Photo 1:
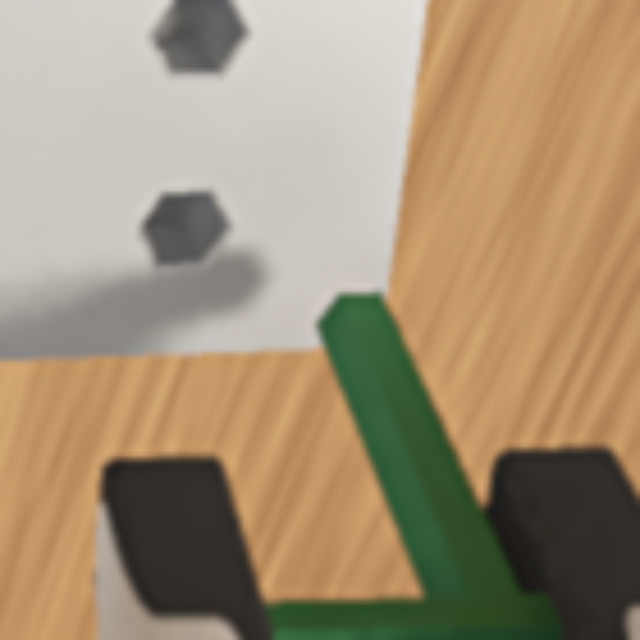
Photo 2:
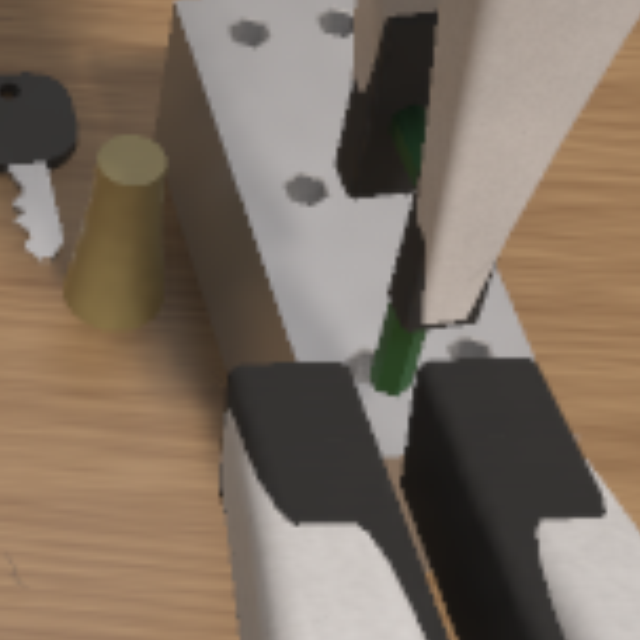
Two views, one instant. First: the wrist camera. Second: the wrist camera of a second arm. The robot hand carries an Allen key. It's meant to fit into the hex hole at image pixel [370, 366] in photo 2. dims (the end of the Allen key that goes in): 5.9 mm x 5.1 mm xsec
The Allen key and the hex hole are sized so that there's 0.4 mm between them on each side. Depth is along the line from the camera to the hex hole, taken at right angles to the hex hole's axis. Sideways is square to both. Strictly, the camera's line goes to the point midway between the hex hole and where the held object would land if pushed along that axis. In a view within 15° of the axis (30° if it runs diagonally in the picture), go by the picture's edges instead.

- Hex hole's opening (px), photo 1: [184, 231]
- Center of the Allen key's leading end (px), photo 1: [355, 321]
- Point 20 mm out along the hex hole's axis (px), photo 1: [242, 368]
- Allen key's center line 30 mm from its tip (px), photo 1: [461, 569]
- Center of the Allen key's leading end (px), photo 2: [389, 382]
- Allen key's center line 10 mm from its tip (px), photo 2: [402, 335]
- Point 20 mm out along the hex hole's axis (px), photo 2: [397, 279]
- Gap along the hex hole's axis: 10.3 mm
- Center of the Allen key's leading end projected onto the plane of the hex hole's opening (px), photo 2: [375, 425]
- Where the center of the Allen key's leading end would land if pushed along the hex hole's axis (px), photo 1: [319, 253]
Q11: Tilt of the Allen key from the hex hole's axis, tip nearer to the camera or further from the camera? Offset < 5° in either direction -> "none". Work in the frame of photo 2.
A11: none
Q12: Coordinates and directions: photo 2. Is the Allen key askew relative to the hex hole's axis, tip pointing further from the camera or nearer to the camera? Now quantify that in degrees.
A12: Nearer, 2°
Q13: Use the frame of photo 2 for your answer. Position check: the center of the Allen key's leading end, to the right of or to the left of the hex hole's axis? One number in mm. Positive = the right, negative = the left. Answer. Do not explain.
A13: 3.1
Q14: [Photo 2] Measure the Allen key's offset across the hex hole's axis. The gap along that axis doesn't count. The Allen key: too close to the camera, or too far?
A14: Too close
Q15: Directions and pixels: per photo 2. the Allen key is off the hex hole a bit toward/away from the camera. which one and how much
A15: toward, 10.1 mm
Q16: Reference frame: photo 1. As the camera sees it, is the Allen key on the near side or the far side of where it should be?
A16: the far side
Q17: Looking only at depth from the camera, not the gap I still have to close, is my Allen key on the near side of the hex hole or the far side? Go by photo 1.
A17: It's on the far side.
